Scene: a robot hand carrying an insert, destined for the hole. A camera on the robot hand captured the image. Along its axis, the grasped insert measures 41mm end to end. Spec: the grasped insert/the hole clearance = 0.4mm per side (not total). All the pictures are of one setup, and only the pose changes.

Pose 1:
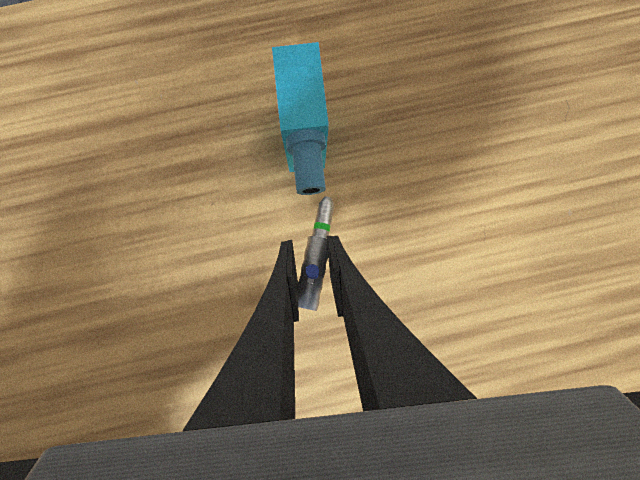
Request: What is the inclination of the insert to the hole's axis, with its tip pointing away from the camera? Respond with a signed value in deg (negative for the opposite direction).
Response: 5.6
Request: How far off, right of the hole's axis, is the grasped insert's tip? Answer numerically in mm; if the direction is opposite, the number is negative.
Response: 5.9
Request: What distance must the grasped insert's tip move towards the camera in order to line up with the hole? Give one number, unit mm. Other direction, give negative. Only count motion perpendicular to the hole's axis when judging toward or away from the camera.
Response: -2.6
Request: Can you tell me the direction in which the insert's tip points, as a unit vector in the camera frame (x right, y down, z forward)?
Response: [0.20, -0.96, 0.19]

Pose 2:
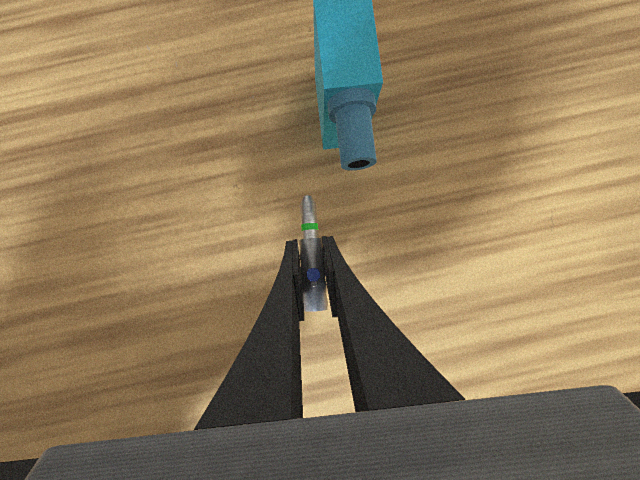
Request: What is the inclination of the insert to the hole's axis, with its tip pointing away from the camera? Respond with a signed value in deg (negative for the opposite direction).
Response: 0.0
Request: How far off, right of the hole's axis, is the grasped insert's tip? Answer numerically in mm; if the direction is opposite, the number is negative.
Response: -18.4
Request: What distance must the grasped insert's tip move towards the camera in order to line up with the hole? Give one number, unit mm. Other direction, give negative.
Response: 16.0
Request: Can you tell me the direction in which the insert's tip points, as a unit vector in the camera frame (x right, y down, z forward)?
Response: [-0.08, -0.99, 0.12]

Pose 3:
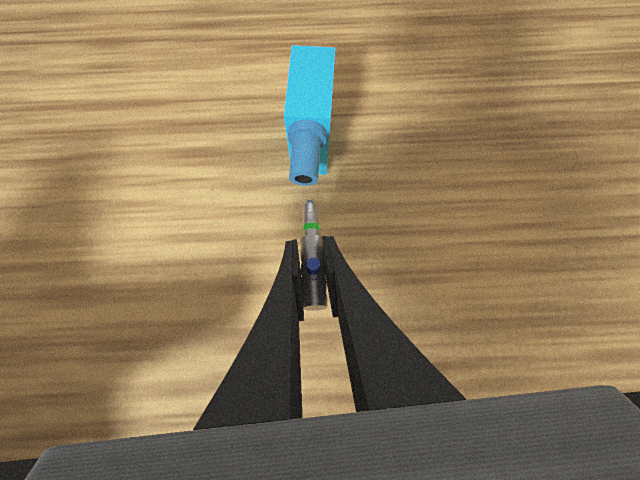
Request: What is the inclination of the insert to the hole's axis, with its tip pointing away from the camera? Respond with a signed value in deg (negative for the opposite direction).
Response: 8.2
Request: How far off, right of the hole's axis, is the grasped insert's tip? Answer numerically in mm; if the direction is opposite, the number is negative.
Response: 3.2
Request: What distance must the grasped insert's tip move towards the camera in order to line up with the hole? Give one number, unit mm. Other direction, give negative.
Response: 2.5
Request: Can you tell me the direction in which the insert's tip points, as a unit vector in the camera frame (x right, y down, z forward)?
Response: [-0.04, -0.92, 0.39]

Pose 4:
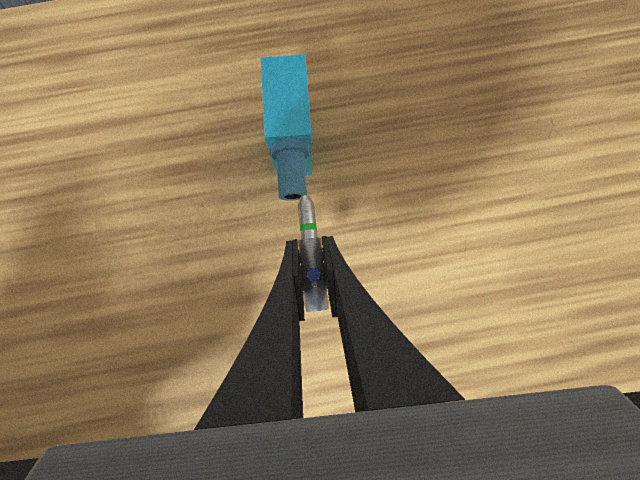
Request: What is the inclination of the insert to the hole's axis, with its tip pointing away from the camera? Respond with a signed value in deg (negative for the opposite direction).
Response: -0.8
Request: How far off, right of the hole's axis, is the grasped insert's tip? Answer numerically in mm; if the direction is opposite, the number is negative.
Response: 4.5
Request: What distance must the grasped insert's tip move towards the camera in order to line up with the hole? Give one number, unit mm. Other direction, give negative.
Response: -9.1
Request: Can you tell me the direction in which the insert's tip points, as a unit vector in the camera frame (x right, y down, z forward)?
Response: [-0.11, -0.99, 0.12]

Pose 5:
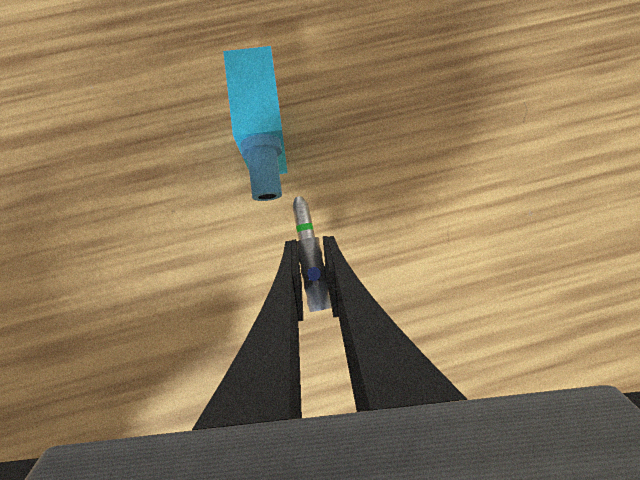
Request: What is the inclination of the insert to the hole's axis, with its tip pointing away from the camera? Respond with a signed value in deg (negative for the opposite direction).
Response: 0.8
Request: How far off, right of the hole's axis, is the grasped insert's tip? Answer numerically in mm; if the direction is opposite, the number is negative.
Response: 11.4
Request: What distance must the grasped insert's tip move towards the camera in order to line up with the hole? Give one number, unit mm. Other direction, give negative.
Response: -2.7
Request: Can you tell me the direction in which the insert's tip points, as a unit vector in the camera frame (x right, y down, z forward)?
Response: [-0.20, -0.97, 0.14]

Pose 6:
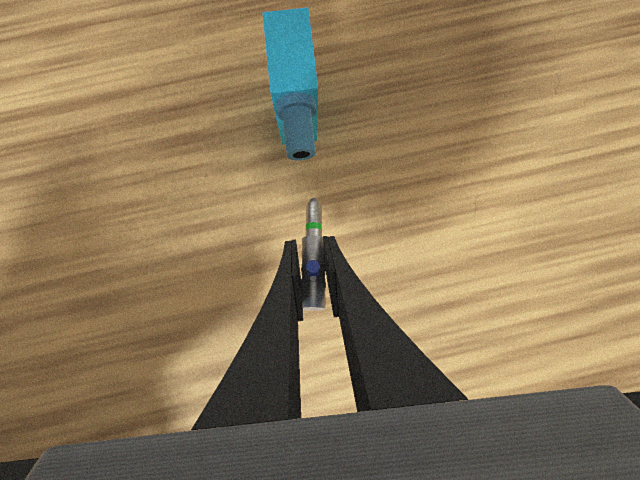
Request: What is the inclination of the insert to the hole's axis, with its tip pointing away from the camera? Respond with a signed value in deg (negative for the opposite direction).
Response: 12.5
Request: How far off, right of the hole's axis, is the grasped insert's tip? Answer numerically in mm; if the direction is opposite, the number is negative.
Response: 2.8
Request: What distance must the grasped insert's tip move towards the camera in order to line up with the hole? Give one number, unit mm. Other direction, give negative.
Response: 0.6
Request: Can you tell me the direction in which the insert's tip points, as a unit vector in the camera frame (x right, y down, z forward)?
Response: [0.01, -0.94, 0.33]

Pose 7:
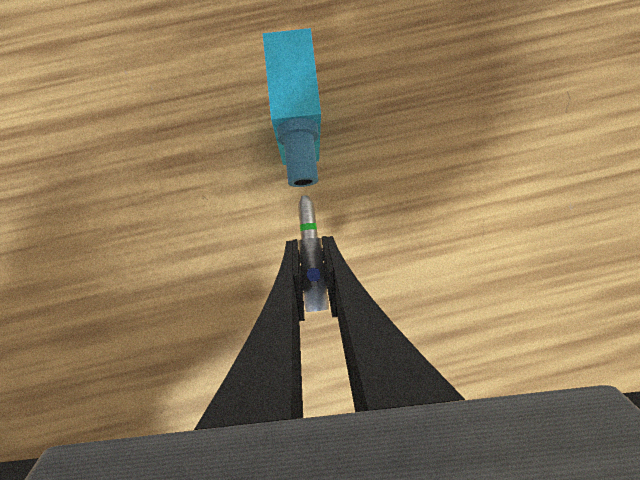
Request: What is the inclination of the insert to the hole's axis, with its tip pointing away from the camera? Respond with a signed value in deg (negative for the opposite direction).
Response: 0.0
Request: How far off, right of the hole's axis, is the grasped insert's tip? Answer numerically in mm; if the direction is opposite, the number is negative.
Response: 0.0
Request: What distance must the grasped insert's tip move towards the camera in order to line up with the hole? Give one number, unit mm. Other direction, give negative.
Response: 0.0
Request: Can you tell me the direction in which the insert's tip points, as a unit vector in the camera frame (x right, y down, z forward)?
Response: [-0.11, -0.99, 0.12]

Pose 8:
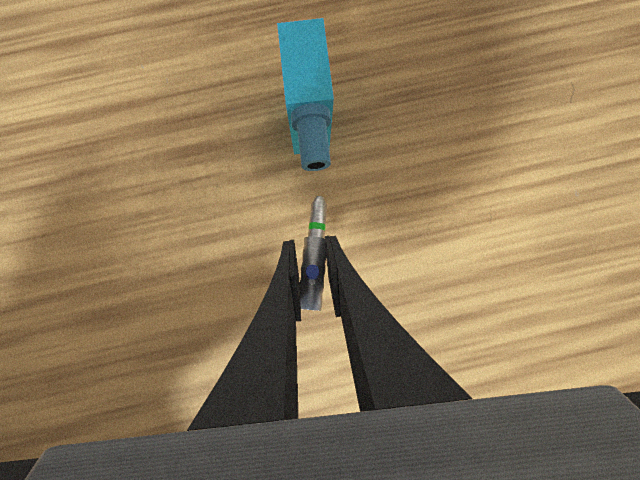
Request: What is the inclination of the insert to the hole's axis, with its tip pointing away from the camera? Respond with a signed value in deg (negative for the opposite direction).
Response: 4.2
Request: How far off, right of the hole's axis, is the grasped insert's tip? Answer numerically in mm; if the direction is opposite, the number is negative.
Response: -0.1
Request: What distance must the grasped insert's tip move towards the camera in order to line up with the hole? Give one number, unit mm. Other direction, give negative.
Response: -1.4
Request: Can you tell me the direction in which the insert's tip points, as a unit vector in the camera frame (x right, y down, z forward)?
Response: [0.09, -0.98, 0.20]
